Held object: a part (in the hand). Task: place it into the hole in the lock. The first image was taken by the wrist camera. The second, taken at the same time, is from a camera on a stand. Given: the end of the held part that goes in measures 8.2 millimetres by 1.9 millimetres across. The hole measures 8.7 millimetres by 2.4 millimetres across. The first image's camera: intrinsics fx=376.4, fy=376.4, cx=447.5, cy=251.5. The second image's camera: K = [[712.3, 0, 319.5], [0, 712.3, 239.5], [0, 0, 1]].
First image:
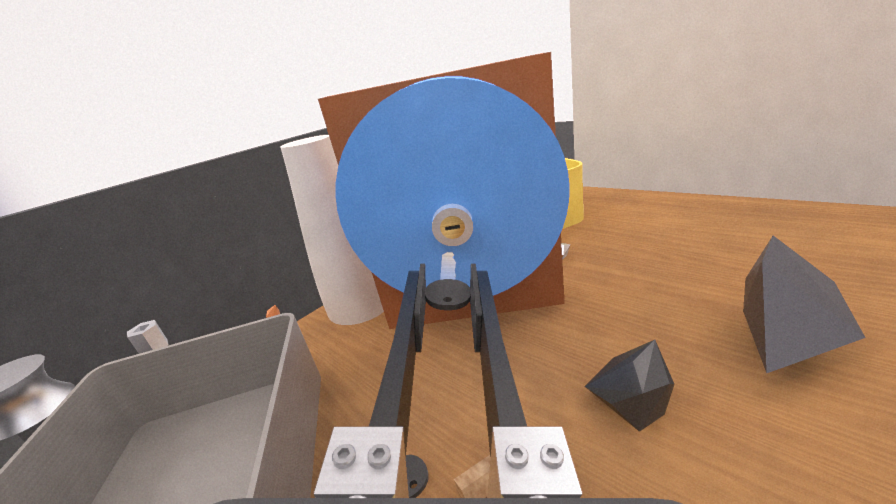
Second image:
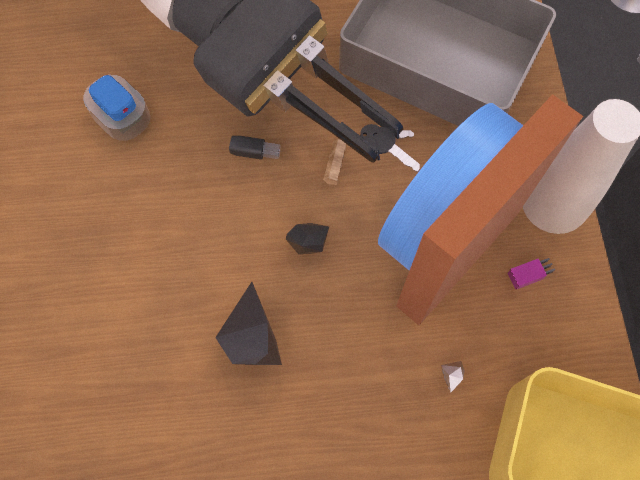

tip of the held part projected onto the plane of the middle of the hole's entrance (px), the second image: (429, 179)
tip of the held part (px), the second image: (418, 170)
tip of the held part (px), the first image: (449, 253)
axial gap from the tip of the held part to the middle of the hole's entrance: 11.3 mm
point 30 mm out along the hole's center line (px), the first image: (452, 250)
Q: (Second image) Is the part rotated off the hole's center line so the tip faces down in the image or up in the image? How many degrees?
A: 1° down
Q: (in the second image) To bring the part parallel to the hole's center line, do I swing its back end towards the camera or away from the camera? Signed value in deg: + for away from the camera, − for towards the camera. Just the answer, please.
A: -2
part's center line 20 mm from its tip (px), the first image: (448, 272)
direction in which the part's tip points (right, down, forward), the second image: [0.72, 0.64, -0.27]
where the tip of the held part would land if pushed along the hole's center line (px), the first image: (449, 245)
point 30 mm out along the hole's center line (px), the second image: (398, 152)
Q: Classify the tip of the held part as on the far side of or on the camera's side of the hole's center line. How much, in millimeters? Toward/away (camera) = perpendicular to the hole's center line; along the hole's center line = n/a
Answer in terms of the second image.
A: 11.2 mm to the far side
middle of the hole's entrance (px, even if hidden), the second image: (428, 176)
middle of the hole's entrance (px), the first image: (452, 227)
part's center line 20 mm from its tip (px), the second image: (399, 154)
